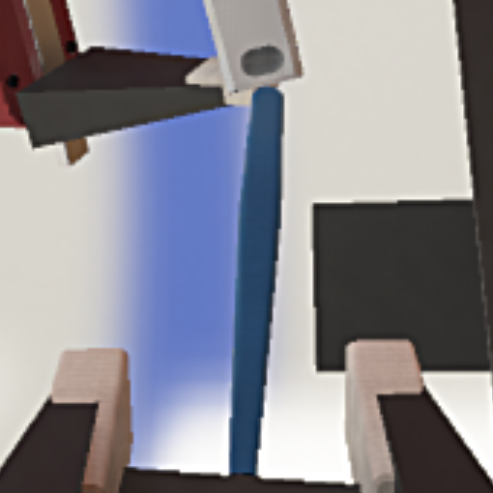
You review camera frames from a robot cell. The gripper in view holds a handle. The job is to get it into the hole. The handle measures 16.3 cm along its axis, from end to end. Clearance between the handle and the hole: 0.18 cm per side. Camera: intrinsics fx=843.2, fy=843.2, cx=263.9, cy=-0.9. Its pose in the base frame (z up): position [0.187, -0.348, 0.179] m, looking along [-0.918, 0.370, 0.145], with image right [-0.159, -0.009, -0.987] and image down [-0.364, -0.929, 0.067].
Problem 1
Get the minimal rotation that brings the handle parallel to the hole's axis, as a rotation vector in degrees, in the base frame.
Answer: [3, 3, 2]
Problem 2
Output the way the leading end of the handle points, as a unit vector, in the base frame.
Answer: [-0.77, 0.63, 0.09]
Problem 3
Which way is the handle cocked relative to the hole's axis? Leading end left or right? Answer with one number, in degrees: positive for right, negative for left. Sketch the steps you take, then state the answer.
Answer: Leading end at (268, 90)
50 mm back along its center line: (261, 187)
If it were straight, that would be at (276, 178)
The difference has a component of 15.7 px left
At about 4.79 px/mm, that's 15.7 / 4.79 = 3.3 mm
Its tail end leans asin(3.3 / 50) = 4° that way, so its leading end points right
So: 4
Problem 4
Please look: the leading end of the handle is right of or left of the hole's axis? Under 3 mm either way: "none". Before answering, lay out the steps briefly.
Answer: Leading end at (268, 90), hole at (262, 61)
Gap along the axis ≈ 11.4 mm
Pushed straight in, it lands at (266, 75)
Its miss has a component of 3.6 px right
Scale that way ≈ 3.6 px/mm
Offset = 3.6 / 3.6 = 1.0 mm
So: none
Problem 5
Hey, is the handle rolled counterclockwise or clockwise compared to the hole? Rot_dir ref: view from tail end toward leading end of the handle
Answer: Clockwise
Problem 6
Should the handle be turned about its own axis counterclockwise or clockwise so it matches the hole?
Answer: Counterclockwise
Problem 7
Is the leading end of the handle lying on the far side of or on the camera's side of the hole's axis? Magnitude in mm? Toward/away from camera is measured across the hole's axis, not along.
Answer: Far side, 4.5 mm
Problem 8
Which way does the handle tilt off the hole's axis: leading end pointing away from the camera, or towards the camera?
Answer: Towards
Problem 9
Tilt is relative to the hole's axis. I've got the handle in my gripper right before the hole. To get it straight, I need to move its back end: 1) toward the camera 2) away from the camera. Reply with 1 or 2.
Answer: 1
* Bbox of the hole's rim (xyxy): [240, 45, 283, 76]
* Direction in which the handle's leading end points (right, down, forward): [0.03, -0.30, 0.95]
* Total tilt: 4°
